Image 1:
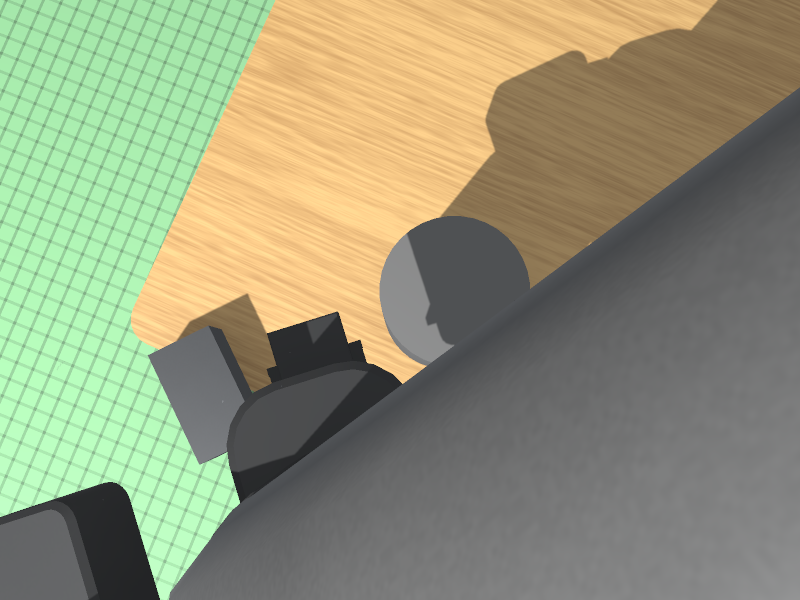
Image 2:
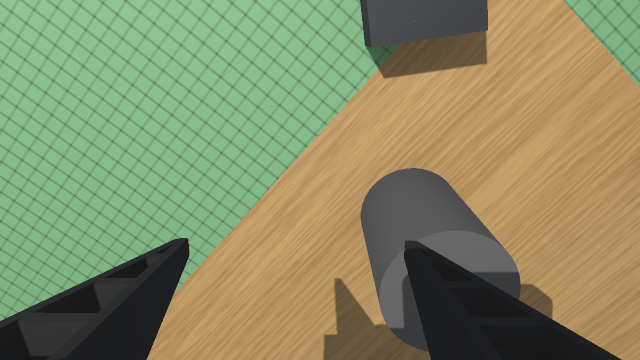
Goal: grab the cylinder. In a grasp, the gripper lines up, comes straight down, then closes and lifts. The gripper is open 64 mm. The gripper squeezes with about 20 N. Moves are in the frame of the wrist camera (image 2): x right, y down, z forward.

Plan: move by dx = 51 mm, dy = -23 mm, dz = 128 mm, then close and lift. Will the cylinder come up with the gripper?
No.

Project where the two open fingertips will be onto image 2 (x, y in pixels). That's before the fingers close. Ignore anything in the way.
[341, 174] and [450, 175]

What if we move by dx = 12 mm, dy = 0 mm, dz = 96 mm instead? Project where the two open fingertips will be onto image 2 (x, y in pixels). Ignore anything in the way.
[266, 218] and [391, 220]
